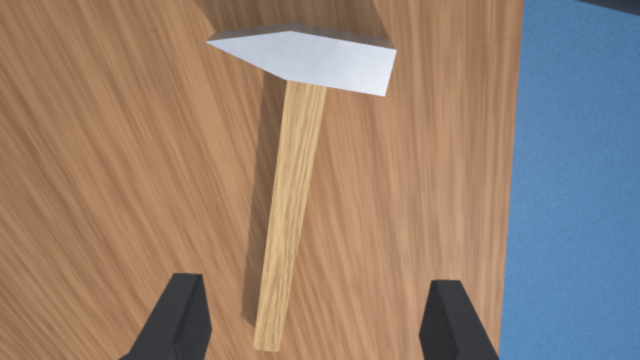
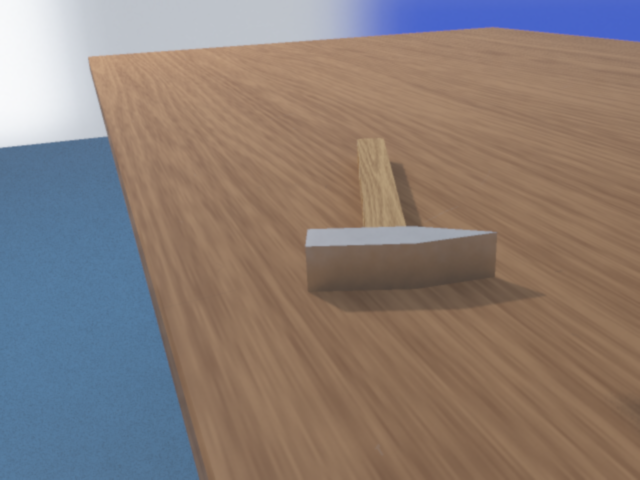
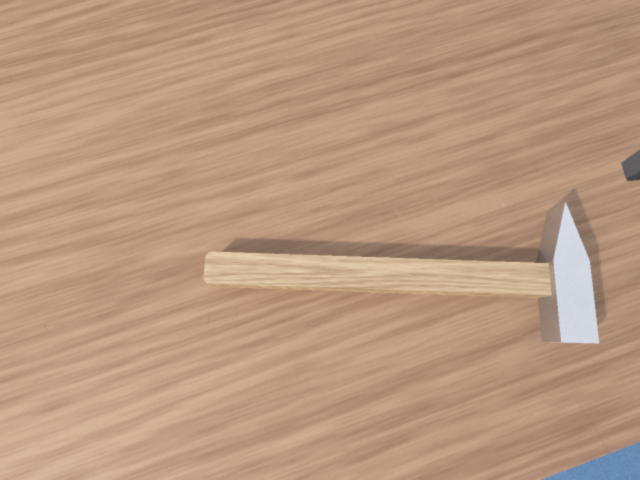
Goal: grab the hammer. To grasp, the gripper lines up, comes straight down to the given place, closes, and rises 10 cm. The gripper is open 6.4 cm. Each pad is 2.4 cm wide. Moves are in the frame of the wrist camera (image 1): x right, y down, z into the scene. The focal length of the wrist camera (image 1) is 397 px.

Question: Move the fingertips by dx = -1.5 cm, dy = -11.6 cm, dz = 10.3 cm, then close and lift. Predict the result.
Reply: A finger hits the hammer on the way in.

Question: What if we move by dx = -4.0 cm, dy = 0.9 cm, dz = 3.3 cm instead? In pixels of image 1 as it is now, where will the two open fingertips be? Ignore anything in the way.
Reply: [128, 298] and [296, 302]

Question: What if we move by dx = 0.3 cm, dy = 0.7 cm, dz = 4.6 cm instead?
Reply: [247, 284] and [402, 288]

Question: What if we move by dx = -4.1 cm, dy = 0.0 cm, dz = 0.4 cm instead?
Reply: [78, 298] and [287, 304]
